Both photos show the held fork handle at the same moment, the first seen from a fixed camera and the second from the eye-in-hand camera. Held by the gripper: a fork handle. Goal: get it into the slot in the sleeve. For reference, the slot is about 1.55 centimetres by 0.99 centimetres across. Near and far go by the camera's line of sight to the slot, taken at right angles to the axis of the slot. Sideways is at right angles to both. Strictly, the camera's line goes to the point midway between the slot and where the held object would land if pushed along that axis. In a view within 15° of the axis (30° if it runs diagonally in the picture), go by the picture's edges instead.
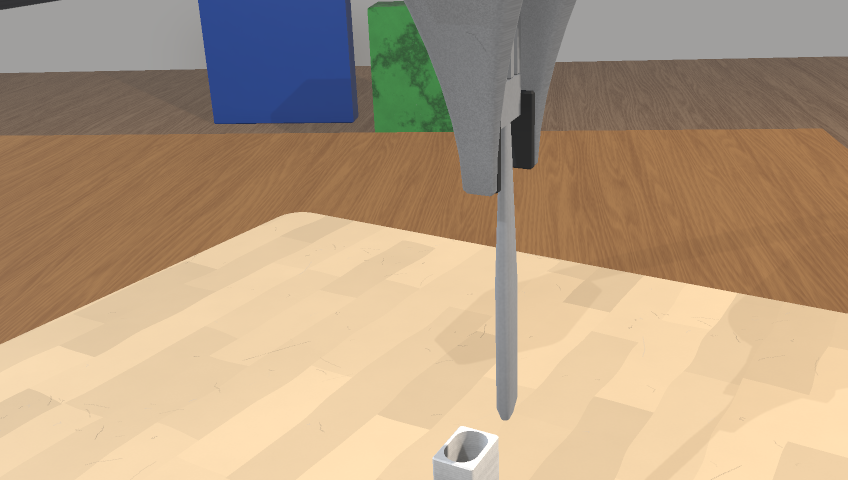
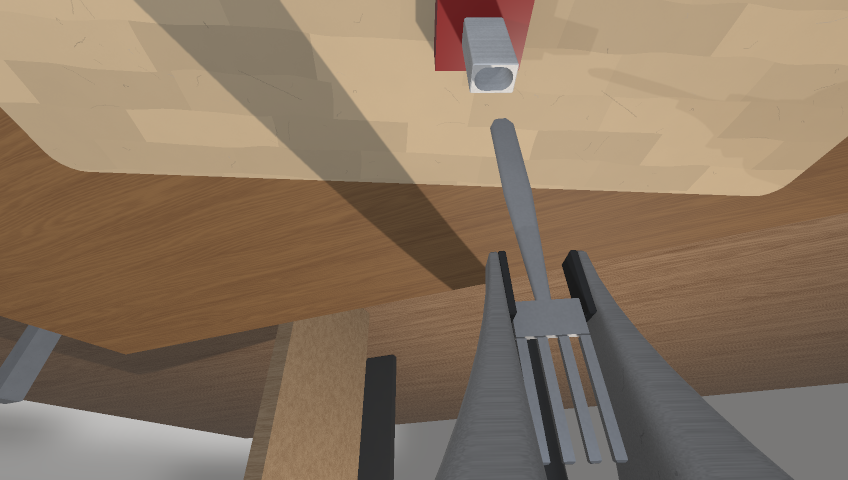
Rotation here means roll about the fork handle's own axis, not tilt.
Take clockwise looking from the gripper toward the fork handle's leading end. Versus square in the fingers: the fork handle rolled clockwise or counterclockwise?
Counterclockwise

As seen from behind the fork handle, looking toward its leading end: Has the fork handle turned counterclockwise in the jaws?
Yes
